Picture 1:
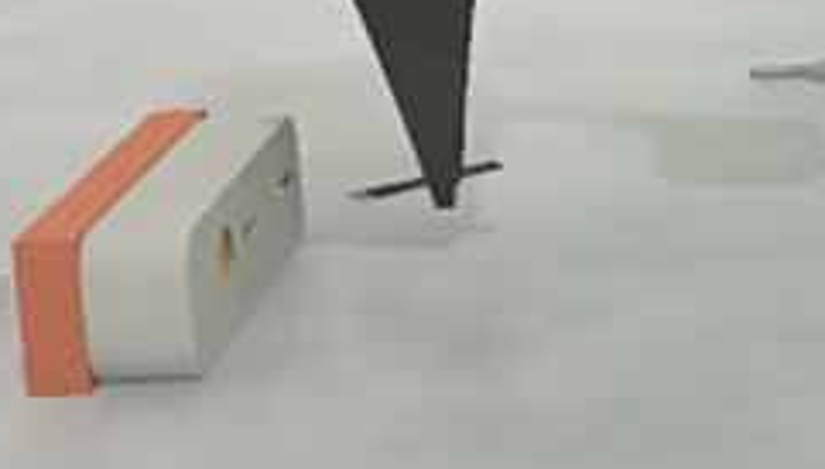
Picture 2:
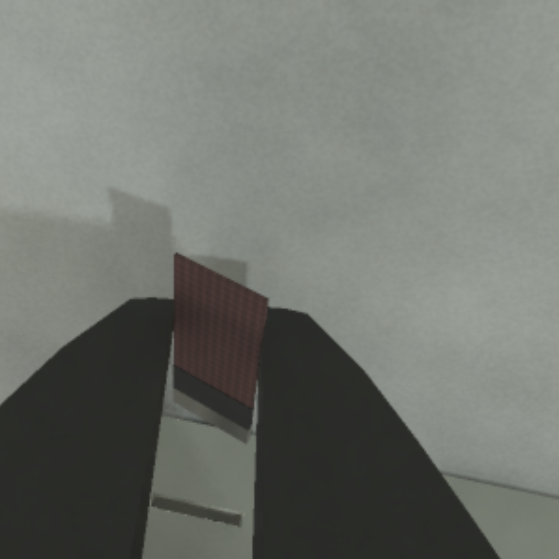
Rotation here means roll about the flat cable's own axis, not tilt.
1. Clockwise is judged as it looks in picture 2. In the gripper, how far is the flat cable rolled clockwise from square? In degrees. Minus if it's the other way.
+28

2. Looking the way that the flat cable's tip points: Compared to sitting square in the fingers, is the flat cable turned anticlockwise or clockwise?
clockwise

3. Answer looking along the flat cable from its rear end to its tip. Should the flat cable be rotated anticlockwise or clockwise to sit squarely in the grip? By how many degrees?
anticlockwise, 28°
